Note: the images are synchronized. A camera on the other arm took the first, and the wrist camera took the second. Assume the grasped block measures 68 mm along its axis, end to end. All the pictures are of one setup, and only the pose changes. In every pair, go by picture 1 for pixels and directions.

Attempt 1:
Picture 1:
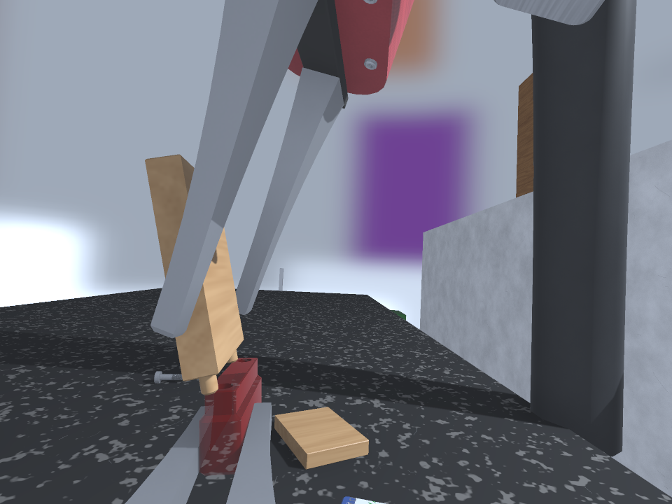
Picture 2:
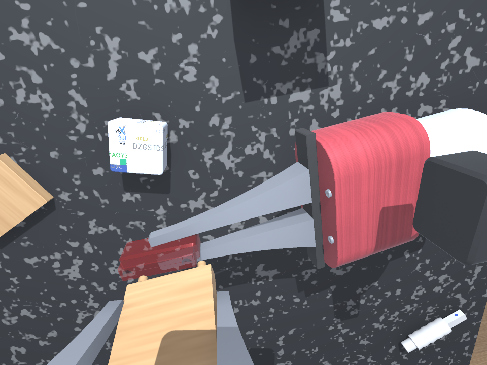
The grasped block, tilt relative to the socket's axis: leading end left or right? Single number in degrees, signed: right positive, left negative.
+9

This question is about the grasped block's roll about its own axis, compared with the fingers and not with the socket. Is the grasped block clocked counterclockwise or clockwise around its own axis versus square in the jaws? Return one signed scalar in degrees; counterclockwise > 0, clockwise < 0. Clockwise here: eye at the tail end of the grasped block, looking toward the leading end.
+11

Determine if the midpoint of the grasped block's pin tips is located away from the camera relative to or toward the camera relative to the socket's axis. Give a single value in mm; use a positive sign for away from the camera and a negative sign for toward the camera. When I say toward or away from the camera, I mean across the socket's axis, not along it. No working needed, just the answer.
-7.4
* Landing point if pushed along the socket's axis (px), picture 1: (222, 378)

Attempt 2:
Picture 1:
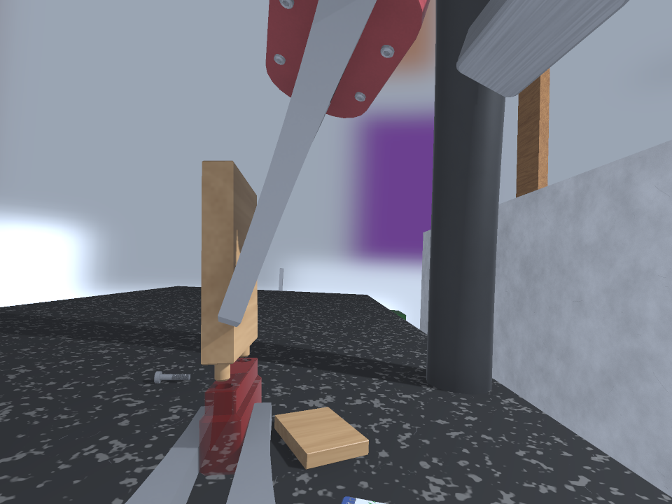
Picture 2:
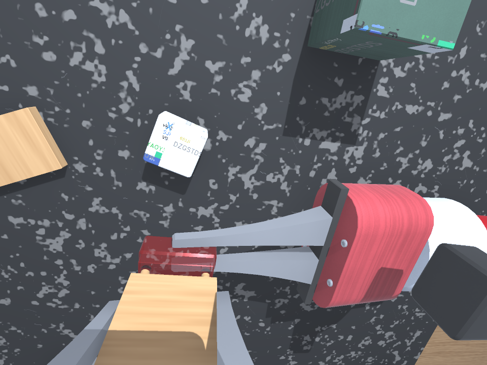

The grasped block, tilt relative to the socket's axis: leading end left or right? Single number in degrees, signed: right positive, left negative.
0

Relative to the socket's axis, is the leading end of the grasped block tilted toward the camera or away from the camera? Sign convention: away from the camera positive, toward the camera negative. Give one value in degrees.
-1

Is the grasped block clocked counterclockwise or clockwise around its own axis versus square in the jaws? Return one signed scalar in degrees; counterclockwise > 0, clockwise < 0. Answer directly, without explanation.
-9
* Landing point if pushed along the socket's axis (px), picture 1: (234, 371)

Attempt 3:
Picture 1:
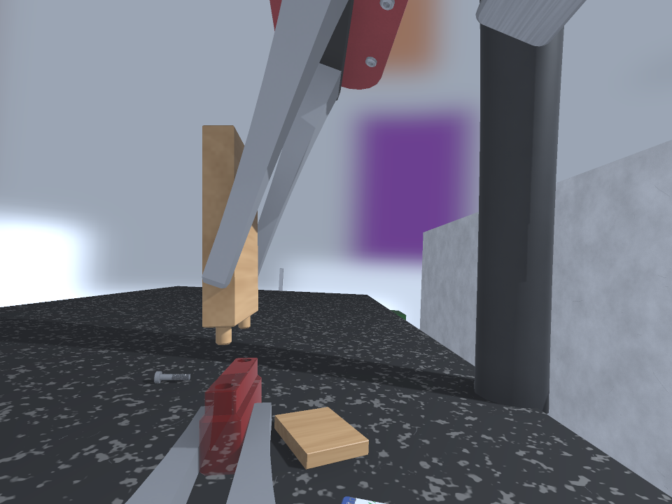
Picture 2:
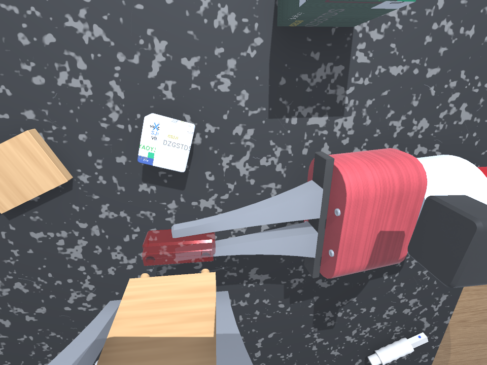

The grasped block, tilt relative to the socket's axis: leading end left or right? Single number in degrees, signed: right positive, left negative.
0

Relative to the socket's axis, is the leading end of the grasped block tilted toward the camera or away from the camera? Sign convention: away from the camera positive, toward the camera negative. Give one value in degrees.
0

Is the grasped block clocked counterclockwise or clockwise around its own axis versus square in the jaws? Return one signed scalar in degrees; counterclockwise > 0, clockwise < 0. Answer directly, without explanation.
0

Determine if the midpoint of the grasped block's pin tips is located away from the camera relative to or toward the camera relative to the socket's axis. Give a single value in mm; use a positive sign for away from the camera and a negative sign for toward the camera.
0.0
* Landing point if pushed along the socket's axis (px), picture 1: (235, 371)

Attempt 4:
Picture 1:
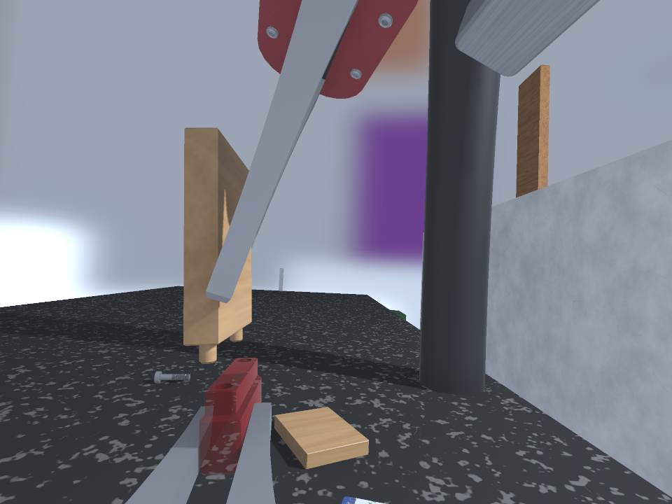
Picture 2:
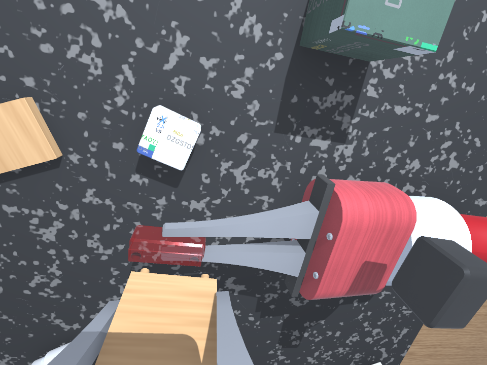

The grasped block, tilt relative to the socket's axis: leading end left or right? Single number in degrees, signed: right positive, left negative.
0

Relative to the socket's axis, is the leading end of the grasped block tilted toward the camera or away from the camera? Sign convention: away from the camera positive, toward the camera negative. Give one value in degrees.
0

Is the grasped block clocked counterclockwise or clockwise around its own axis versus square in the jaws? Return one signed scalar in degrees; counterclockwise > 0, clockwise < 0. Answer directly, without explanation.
-13

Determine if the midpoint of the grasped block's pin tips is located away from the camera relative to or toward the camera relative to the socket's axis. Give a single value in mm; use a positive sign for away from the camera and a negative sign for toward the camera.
-6.5
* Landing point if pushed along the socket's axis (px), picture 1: (224, 377)

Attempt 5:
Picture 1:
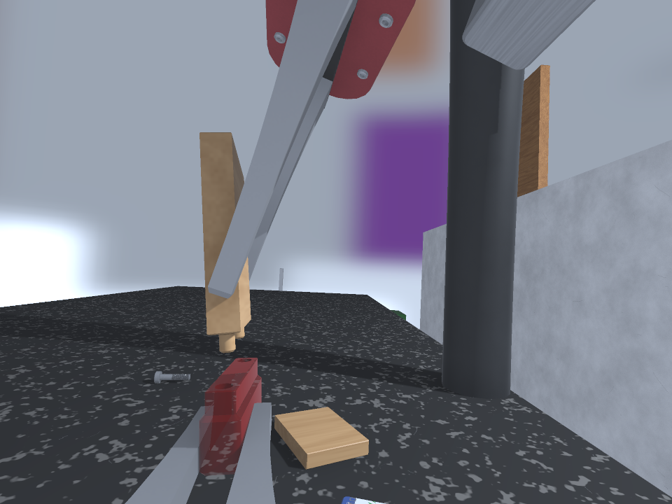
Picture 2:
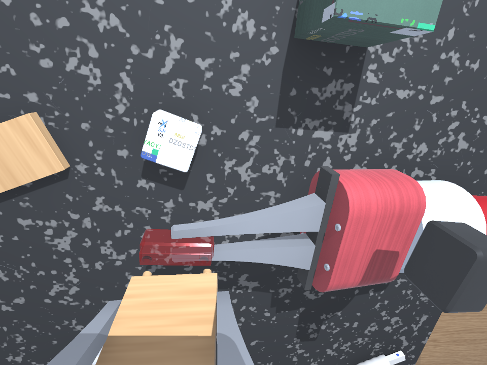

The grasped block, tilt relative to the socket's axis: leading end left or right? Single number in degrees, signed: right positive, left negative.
+2

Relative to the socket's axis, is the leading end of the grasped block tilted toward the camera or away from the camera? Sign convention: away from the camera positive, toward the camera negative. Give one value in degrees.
-3

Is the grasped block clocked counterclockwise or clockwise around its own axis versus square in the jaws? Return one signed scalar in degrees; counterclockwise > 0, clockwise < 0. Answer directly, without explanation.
0

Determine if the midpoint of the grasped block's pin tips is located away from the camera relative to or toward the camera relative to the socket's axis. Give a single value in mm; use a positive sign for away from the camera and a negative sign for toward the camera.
-2.2
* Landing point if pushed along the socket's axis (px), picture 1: (233, 373)

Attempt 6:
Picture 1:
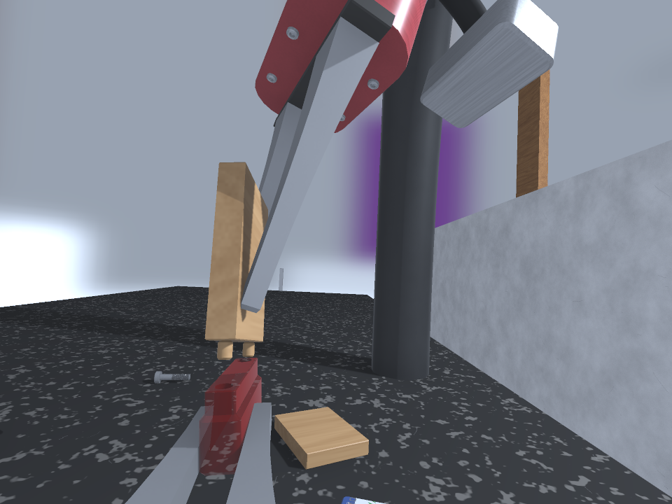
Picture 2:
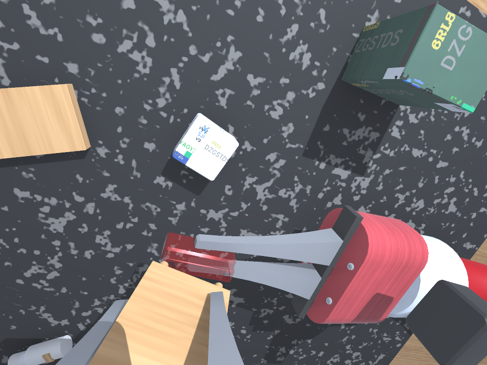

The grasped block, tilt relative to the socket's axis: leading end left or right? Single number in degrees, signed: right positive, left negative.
-4

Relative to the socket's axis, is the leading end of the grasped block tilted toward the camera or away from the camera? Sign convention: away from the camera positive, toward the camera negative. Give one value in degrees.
-11

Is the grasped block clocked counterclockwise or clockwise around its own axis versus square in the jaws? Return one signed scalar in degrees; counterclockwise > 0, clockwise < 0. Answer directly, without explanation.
-24

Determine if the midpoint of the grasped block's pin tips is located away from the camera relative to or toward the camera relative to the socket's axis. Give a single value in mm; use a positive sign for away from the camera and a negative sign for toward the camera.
+3.6
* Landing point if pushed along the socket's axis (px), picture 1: (237, 368)
